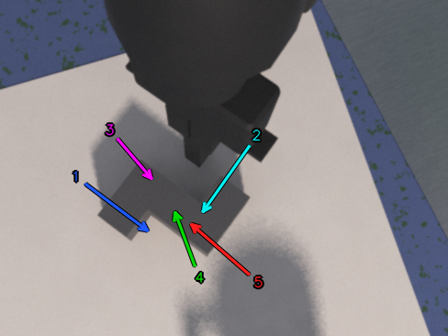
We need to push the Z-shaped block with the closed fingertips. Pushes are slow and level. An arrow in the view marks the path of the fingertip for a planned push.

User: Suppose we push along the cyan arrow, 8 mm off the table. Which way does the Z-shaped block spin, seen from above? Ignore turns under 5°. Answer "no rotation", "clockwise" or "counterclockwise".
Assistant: clockwise
